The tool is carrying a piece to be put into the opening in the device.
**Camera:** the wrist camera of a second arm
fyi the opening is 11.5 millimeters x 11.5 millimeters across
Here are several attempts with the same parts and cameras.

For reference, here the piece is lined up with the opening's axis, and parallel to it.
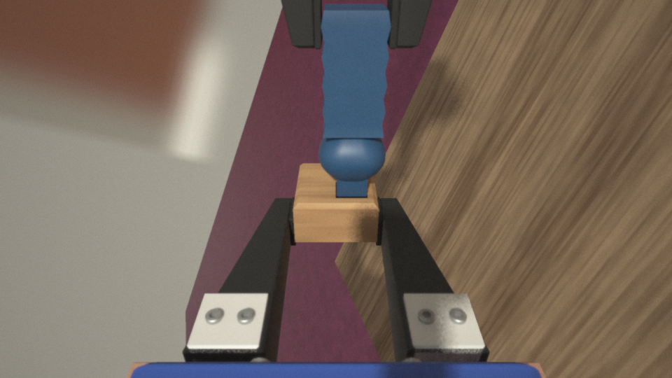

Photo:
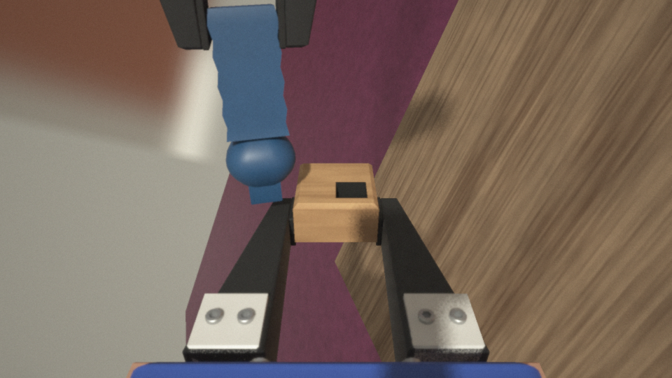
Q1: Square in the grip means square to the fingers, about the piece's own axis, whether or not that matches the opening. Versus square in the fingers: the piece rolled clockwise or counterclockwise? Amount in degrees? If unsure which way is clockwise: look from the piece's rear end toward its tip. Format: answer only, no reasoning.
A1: Counterclockwise, 2°
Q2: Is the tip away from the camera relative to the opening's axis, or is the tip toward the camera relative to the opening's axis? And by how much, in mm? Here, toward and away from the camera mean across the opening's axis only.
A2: Toward, 4 mm
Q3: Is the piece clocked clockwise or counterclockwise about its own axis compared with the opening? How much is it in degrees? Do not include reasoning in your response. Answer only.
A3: Counterclockwise, 12°
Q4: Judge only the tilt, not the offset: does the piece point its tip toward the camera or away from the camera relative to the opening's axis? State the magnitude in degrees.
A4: Toward, 5°
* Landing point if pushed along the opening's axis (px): [266, 198]

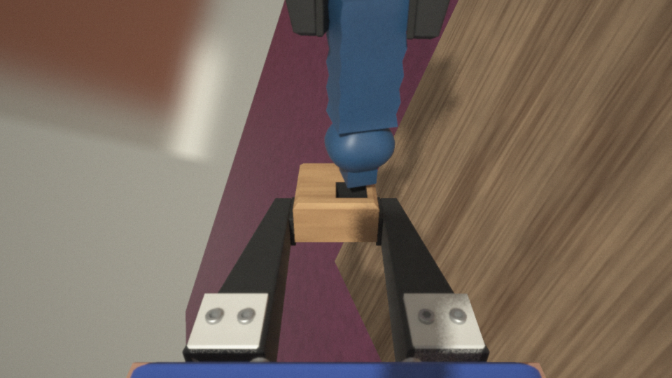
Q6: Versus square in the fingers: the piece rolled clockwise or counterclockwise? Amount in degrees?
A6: Counterclockwise, 23°
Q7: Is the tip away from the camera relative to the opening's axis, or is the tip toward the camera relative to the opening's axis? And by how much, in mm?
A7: 0 mm
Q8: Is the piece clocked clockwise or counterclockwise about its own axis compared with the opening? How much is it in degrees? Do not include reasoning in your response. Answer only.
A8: Counterclockwise, 15°
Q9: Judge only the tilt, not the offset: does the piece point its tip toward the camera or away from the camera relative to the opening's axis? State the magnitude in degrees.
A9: Away, 7°
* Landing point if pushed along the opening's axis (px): [357, 189]

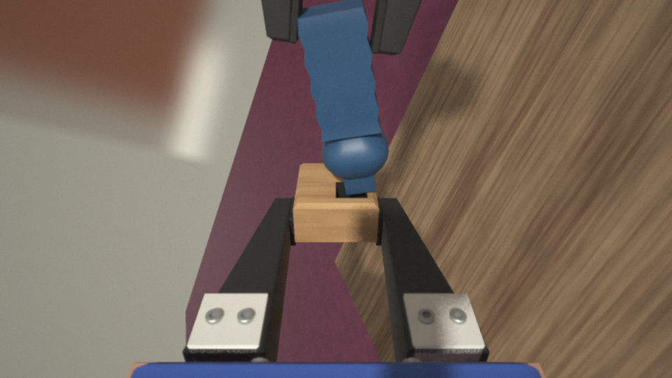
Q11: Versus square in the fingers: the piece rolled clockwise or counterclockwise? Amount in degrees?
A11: Counterclockwise, 1°
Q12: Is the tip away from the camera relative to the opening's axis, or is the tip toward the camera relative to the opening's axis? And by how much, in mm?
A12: Away, 1 mm
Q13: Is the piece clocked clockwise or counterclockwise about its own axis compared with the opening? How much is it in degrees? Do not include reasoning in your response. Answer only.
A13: Clockwise, 1°
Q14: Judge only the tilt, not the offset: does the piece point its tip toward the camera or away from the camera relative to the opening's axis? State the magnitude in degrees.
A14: Away, 4°
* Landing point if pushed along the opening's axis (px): [360, 188]

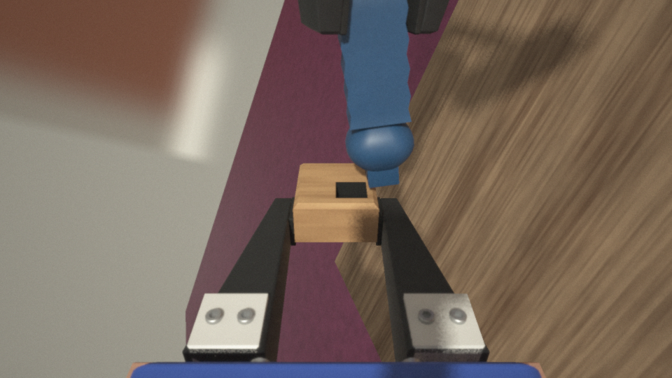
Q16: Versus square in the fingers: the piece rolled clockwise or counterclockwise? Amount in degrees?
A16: Clockwise, 23°
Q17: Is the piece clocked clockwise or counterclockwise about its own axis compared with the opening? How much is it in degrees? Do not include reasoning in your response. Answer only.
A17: Counterclockwise, 3°
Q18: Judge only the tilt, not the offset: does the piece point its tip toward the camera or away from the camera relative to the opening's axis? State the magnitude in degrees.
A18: Away, 1°
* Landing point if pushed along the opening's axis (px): [381, 189]

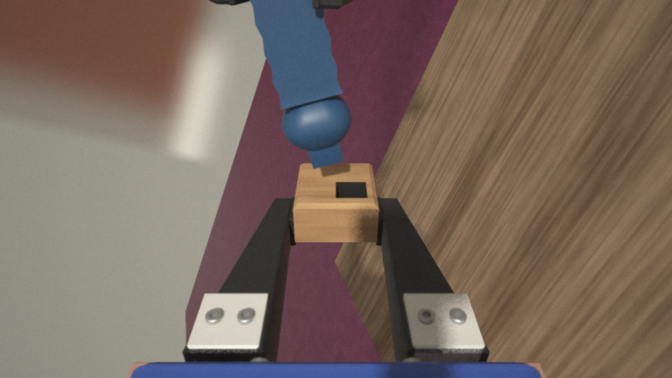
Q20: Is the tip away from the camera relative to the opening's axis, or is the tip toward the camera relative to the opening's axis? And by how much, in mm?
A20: 0 mm
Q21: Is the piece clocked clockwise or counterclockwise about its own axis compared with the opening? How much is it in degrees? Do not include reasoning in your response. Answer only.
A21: Counterclockwise, 9°
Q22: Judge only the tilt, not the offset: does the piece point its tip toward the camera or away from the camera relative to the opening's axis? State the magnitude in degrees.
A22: Away, 1°
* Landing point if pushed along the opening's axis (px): [326, 189]

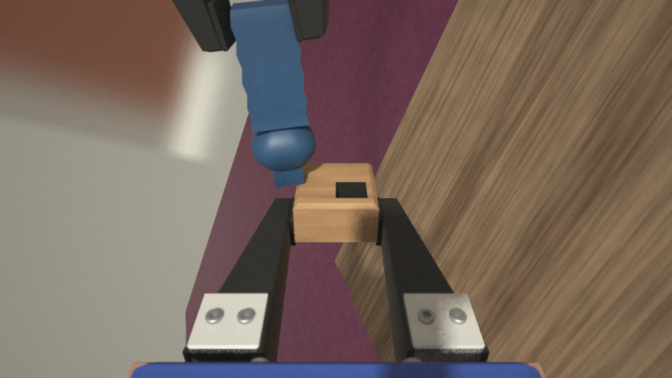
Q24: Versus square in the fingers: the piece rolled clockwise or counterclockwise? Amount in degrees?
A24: Counterclockwise, 17°
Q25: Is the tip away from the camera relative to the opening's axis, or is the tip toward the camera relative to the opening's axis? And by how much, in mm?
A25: Away, 8 mm
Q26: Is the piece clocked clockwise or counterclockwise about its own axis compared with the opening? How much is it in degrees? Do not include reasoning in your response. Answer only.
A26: Counterclockwise, 9°
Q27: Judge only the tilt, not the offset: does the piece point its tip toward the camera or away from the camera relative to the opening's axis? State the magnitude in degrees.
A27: Away, 1°
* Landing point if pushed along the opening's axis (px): [289, 180]

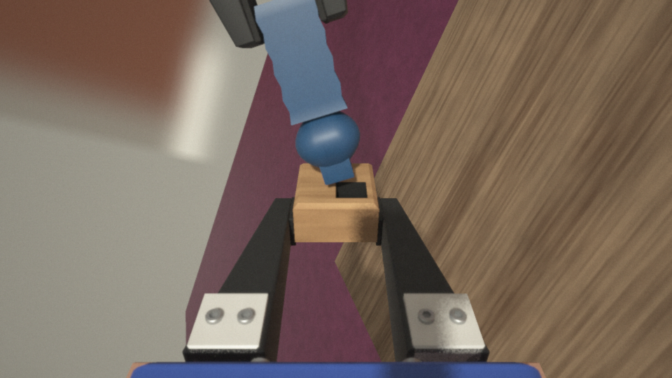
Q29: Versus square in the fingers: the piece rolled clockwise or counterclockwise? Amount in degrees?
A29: Counterclockwise, 4°
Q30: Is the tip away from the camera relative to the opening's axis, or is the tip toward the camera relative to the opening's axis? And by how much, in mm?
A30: Away, 1 mm
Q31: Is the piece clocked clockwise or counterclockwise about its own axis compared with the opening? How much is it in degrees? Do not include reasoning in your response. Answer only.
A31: Counterclockwise, 3°
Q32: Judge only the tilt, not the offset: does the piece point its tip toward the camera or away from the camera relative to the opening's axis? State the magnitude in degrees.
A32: Toward, 13°
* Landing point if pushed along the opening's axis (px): [339, 187]
